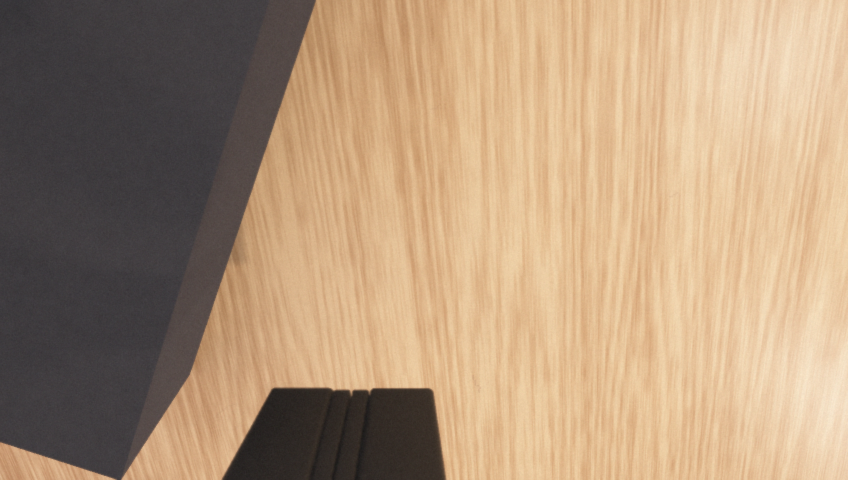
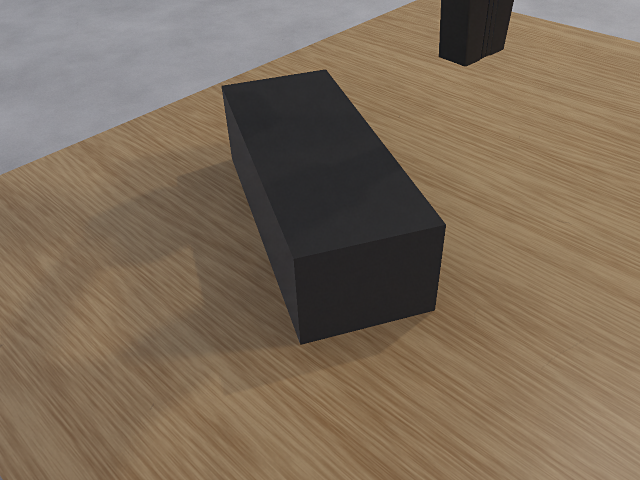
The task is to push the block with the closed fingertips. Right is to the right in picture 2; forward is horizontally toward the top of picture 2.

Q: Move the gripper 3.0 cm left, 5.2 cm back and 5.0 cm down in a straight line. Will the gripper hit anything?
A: Yes
